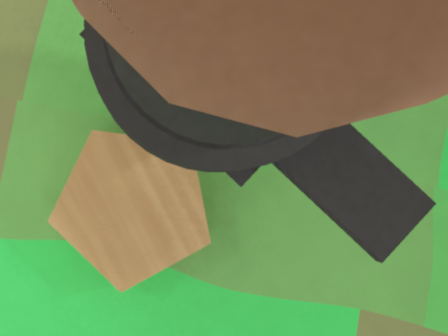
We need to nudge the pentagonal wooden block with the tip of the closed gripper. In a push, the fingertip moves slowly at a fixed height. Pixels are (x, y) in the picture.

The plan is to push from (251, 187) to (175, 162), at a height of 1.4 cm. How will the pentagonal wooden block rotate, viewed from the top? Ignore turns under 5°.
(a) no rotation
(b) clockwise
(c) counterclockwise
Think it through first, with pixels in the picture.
In the picture, it goes mostly left.
The center of mass is at (133, 204).
The push's line passes above the center of mass.
Pushing left, above the center of mass, turns it counterclockwise.
Answer: c
